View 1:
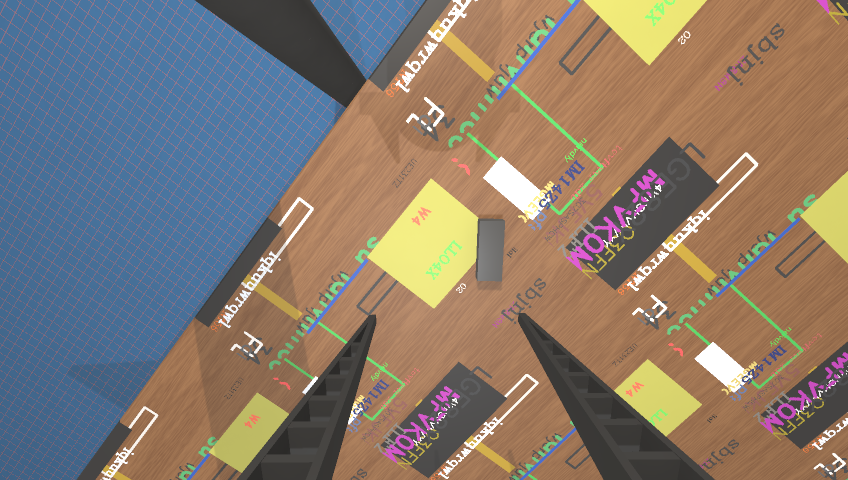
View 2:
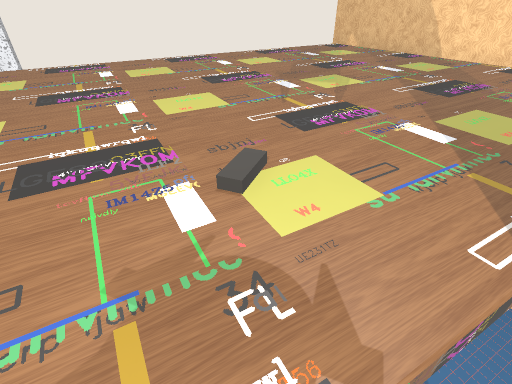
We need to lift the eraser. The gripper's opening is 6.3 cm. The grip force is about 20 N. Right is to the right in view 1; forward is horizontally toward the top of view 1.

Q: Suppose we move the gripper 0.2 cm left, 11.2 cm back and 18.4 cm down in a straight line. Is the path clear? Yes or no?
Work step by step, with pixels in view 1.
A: Path of the gripper's tip: [447, 318] to [432, 341]
Height above the table: 19.7 cm to 1.3 cm
Nothing is in the way.
Answer: Yes
